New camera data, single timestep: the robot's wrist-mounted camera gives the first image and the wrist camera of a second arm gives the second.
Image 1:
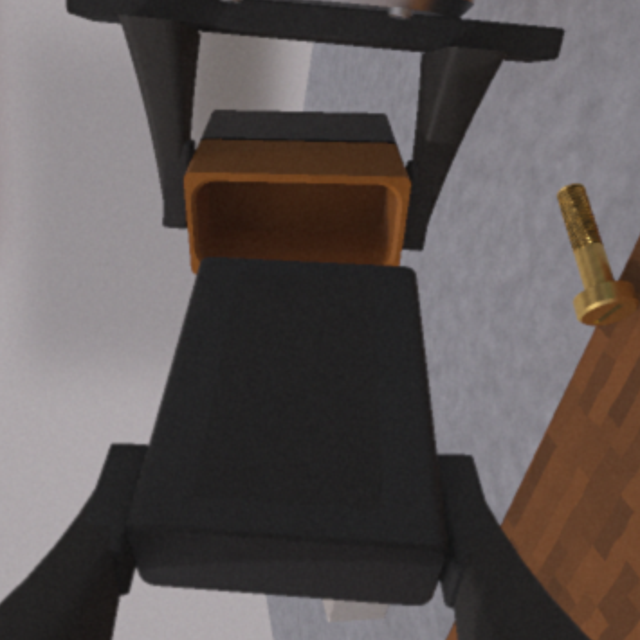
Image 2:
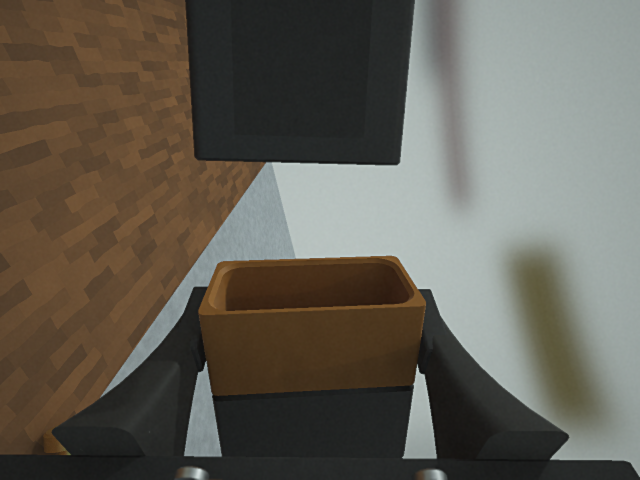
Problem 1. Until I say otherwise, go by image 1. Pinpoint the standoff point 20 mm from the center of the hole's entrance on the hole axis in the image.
(294, 269)
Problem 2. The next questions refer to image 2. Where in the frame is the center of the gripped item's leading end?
(298, 161)
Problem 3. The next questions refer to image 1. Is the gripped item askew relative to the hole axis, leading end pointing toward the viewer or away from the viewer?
toward
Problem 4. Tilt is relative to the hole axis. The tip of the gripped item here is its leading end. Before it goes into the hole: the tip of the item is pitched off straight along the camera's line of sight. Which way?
Toward the lens
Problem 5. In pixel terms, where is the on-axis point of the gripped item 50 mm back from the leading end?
(288, 513)
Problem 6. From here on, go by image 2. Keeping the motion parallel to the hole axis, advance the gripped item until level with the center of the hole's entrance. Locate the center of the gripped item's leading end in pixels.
(301, 281)
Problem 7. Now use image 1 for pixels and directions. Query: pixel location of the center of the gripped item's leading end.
(306, 294)
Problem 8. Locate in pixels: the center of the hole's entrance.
(295, 229)
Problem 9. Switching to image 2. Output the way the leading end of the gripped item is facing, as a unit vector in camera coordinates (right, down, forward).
[-0.03, 0.96, 0.26]
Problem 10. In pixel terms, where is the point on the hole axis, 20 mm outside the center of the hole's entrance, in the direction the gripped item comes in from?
(310, 204)
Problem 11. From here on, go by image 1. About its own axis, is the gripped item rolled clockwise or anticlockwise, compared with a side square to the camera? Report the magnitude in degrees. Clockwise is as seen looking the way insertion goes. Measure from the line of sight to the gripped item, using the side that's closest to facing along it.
anticlockwise, 1.8°
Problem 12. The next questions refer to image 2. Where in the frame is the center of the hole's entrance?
(311, 280)
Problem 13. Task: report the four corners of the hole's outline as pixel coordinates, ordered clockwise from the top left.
(225, 264), (390, 259), (415, 300), (209, 309)
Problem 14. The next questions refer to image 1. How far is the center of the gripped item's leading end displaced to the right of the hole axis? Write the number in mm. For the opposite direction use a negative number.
+3
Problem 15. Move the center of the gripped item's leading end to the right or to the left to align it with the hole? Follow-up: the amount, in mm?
left, 3 mm
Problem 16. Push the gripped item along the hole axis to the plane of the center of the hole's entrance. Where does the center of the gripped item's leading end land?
(306, 229)
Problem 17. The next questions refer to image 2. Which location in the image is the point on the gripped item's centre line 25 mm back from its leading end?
(300, 32)
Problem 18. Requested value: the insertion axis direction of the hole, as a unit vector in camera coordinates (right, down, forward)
[0.01, 0.91, 0.40]
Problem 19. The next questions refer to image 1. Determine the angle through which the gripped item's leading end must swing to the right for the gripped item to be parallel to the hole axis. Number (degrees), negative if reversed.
-2.6
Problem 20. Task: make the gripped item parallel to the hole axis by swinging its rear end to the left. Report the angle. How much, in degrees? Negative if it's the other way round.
-2.6
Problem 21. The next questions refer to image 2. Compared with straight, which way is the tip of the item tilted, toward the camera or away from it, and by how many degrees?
Toward the camera, 8.4°
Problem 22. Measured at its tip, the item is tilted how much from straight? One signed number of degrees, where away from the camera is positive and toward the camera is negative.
-8.4°
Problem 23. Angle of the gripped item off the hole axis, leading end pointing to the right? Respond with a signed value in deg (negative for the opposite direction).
-2.2
